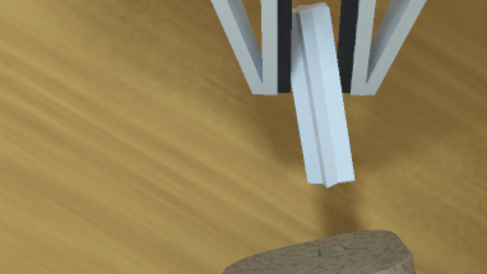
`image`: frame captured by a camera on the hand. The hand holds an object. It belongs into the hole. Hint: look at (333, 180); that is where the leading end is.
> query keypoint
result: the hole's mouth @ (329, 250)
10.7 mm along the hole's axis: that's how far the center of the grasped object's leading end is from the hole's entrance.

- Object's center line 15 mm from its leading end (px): (318, 88)
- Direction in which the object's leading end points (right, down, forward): [0.16, 0.94, 0.30]
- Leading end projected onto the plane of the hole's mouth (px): (347, 246)

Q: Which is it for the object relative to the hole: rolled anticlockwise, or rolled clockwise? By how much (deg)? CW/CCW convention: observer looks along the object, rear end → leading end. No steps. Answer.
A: 1° clockwise

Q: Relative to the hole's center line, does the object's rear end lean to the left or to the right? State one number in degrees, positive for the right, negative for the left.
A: 3

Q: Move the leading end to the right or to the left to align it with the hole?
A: Left

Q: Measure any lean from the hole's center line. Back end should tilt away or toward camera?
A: away
